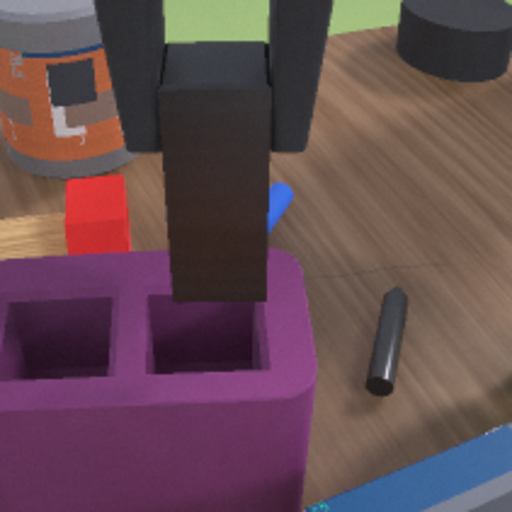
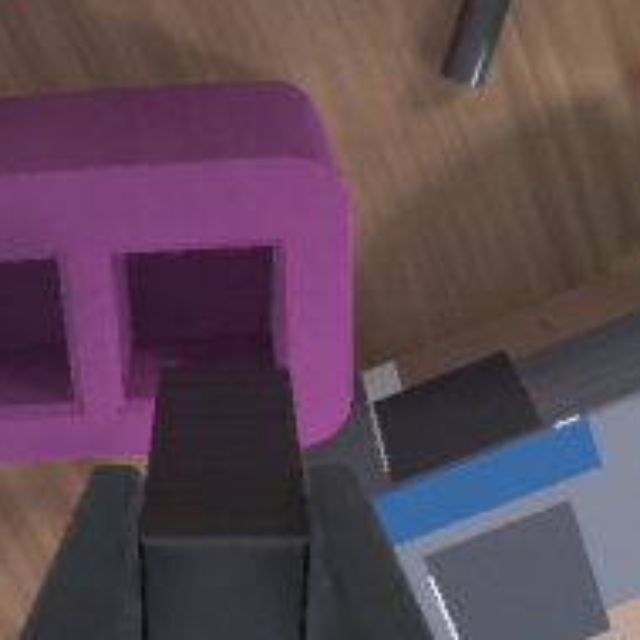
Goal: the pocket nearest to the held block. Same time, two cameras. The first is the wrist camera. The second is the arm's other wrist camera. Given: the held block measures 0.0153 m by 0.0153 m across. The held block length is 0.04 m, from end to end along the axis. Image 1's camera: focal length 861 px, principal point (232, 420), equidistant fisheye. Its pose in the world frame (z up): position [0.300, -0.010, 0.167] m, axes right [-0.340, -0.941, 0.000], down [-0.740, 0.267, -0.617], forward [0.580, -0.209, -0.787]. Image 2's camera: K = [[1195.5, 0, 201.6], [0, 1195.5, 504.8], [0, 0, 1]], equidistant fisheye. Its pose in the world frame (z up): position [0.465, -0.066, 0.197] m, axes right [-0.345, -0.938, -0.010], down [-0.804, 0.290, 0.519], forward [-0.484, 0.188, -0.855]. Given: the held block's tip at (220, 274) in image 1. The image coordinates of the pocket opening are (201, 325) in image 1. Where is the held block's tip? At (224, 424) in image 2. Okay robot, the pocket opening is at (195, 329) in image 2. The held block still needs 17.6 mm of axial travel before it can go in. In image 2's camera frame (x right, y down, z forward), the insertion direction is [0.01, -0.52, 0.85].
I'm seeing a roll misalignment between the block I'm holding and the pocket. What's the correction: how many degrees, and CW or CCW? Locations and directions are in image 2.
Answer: 3° CCW
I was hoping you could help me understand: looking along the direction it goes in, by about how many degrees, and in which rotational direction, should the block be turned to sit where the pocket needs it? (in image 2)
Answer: 3° counterclockwise
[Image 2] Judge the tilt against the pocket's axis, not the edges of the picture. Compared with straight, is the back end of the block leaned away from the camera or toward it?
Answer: Toward the camera
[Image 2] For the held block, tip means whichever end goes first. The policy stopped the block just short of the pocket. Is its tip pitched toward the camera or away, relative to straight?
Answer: Its tip is pitched away from the camera.
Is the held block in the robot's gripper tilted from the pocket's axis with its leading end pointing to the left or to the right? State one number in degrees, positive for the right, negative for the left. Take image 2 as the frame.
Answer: 0
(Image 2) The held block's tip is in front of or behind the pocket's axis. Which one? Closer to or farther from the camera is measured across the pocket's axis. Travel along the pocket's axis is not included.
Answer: behind
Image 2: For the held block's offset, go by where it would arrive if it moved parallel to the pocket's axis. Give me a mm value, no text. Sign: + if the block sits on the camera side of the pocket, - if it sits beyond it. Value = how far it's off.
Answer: -5.0
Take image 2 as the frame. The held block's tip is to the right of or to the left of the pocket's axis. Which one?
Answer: right
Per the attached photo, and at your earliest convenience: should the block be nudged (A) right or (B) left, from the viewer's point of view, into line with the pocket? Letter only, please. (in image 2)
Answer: B
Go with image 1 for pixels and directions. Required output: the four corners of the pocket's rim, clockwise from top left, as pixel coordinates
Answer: (146, 289), (254, 285), (262, 364), (145, 369)
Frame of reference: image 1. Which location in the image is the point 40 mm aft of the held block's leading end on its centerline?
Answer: (215, 62)
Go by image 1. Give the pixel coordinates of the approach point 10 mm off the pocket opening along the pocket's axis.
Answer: (200, 286)
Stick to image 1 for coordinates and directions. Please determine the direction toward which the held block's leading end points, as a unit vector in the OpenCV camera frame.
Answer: [0.01, 0.65, 0.76]
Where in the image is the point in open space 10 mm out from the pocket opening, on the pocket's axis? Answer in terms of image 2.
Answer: (194, 360)
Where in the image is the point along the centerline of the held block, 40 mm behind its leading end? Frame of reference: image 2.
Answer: (224, 611)
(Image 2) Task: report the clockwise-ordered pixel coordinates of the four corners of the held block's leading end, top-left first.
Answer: (165, 370), (284, 371), (281, 476), (167, 475)
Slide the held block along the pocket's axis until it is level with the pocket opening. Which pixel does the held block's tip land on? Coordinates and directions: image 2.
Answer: (223, 364)
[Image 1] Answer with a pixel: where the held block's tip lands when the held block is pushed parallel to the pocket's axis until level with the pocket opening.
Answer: (221, 344)
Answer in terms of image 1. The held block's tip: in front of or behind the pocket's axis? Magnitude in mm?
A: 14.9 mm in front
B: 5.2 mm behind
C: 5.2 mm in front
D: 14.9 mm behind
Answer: C
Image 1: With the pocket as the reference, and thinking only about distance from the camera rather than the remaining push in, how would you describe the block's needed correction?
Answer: Further from the camera
